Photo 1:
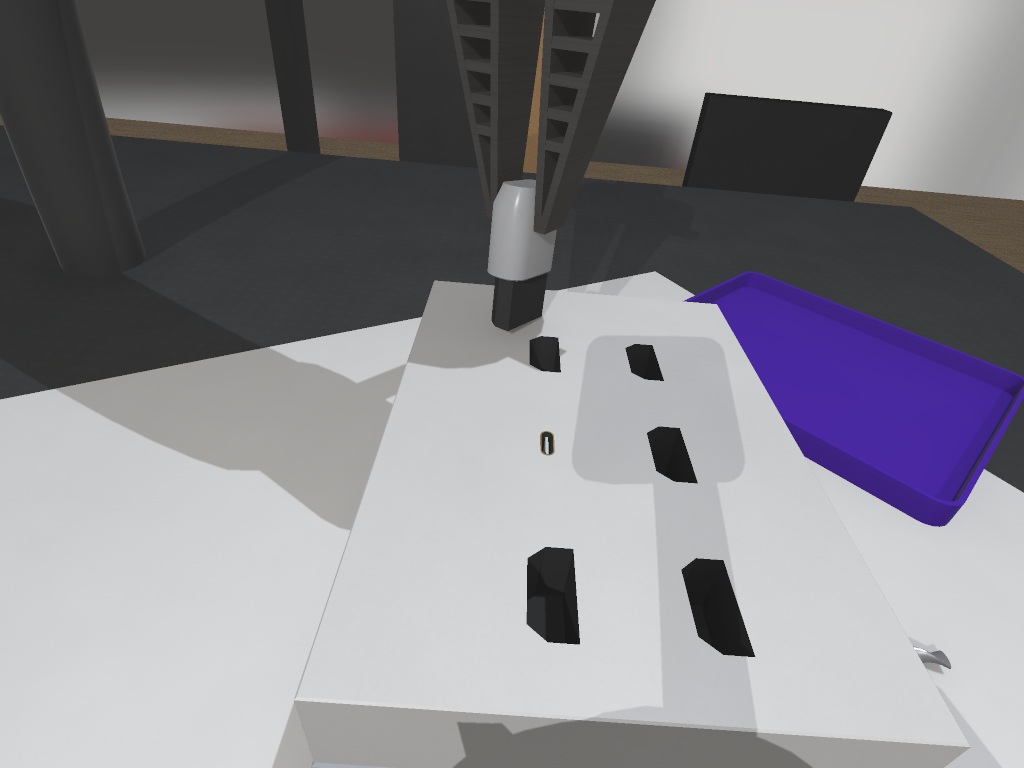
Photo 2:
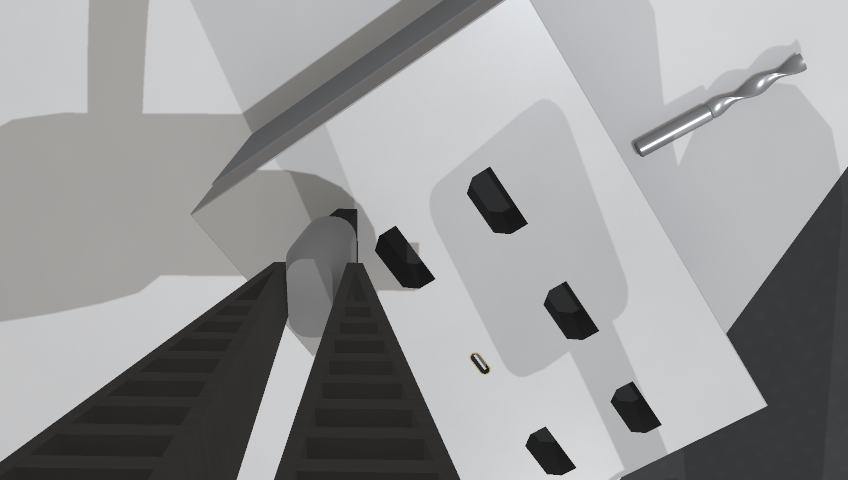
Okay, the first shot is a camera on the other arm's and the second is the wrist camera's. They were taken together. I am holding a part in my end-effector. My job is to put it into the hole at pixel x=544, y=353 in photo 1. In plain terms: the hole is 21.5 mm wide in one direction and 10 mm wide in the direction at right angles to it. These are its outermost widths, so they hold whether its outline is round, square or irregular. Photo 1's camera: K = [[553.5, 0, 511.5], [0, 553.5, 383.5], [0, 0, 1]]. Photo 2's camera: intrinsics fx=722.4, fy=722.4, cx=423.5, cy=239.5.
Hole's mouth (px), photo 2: [402, 261]
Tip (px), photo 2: [342, 242]
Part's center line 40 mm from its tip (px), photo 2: [315, 290]
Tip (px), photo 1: [514, 319]
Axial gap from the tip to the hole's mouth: 2.6 mm

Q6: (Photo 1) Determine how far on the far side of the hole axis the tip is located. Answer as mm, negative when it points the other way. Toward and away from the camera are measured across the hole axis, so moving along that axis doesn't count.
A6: +15.3

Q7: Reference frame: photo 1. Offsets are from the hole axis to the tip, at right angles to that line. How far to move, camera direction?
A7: 15.3 mm toward the camera.

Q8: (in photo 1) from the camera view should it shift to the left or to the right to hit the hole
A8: to the right

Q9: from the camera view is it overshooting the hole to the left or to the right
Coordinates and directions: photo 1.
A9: to the left
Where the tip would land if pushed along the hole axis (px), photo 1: [513, 326]
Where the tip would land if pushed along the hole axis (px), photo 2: [342, 239]

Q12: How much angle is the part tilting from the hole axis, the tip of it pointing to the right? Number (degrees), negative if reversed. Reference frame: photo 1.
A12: -1

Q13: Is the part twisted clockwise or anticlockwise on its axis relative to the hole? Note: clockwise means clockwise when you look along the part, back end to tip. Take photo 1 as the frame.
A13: Clockwise
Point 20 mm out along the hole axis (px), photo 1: [551, 298]
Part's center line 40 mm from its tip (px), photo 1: [527, 202]
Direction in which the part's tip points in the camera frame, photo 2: [0.06, -0.28, 0.96]

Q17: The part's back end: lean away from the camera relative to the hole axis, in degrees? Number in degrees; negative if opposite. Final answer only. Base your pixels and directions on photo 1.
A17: +8

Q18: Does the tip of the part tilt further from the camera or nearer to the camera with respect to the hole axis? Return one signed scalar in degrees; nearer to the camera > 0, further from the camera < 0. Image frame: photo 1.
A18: +8
